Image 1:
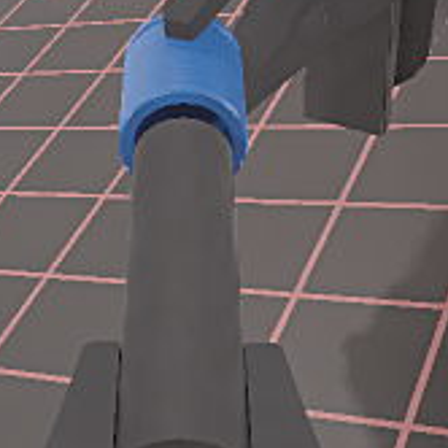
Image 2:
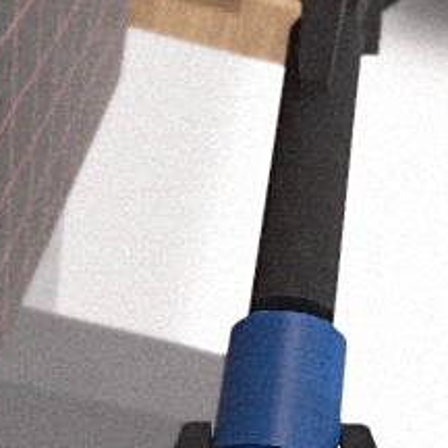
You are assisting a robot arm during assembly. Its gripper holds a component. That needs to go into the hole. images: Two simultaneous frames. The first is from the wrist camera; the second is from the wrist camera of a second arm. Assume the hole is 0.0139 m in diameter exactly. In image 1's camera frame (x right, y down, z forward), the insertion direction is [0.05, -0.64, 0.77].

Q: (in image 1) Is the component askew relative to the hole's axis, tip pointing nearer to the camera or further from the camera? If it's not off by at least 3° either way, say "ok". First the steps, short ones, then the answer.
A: If it were straight, the component would be seen about 35° from end-on
It's seen about 35° from end-on
Its rear end leans 35 - 35 = 0°
Final answer: ok
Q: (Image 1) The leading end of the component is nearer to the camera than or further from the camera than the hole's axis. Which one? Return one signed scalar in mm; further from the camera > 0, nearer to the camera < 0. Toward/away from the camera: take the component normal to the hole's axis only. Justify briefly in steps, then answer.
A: Image 1: tip at (182, 159), hole at (182, 145)
Image 2: tip at (291, 317), hole at (288, 337)
Let g be the gap along the axis, d the offset away from image 1's camera, and s the offset to the right in image 1
s ≈ 0.0 mm
In image 1 it looks 1.9 mm out along the axis: 0.56 g + 0.83 d = 1.9
In image 2 it looks 3.0 mm out along the axis: 0.91 g - 0.04 d + 0.42 s = 3.0
Solving: g = 3.3 mm, d = 0.1 mm
Final answer: 0.1
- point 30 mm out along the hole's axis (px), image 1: (183, 289)
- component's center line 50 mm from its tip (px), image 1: (182, 441)
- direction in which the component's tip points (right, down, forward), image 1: [0.05, -0.64, 0.77]
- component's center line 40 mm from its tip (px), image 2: (317, 107)
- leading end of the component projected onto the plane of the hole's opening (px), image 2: (288, 337)
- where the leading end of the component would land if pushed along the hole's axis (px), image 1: (182, 145)
